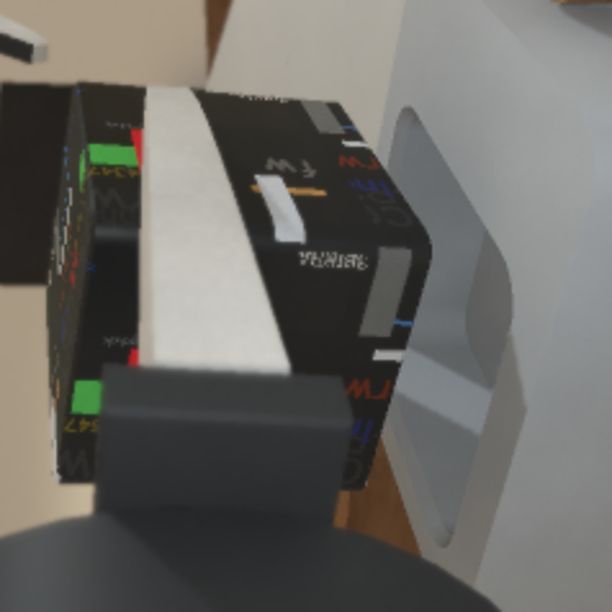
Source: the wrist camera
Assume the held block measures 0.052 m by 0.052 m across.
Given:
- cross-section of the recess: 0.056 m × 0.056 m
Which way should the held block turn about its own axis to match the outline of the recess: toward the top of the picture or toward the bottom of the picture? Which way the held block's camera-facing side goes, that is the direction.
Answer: down
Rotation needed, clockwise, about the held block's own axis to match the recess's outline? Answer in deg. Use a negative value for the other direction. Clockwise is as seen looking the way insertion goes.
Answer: 3
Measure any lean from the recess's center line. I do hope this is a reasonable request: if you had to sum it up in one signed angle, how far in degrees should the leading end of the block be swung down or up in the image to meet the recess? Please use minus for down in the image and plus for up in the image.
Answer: +2°
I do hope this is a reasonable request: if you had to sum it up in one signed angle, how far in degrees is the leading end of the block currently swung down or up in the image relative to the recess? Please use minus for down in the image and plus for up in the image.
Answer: -2°
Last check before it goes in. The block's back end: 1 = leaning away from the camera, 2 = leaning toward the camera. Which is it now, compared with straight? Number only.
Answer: 2
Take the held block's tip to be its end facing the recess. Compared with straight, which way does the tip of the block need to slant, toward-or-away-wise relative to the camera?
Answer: Toward the camera
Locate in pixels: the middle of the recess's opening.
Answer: (420, 311)
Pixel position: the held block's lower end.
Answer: (348, 282)
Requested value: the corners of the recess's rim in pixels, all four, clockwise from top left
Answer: (403, 104), (514, 288), (441, 552), (359, 325)
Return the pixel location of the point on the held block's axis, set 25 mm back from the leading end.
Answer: (216, 275)
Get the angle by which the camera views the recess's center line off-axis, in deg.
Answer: 70
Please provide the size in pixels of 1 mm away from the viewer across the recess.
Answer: 1.9
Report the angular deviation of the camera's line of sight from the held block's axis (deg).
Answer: 68
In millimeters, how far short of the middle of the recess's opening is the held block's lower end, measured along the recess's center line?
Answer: 14 mm
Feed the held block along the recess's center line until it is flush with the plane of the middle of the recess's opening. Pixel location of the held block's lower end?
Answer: (421, 284)
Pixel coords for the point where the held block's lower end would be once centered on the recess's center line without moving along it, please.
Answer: (348, 309)
